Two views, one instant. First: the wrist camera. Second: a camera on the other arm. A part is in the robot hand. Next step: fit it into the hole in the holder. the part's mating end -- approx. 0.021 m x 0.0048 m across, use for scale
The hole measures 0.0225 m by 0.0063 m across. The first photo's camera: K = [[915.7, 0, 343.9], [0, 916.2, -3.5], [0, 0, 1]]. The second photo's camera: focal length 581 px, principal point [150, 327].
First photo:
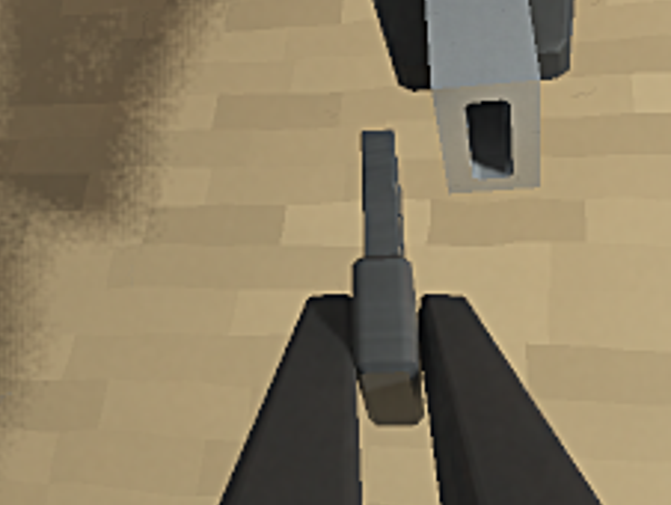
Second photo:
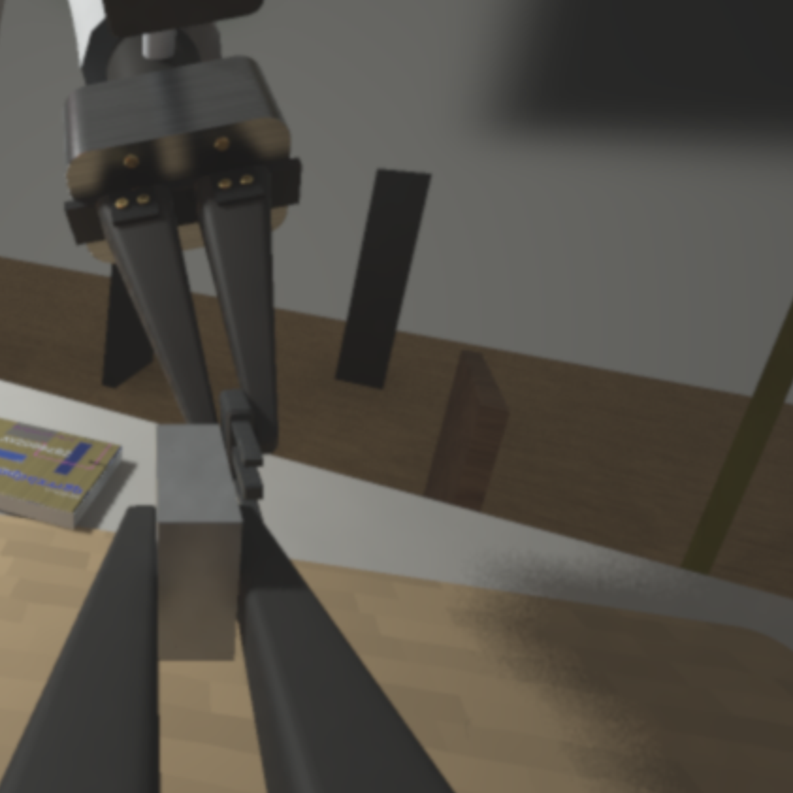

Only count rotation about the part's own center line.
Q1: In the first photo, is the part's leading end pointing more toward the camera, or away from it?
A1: away
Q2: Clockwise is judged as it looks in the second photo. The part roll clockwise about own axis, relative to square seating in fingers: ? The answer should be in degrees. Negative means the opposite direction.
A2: +7
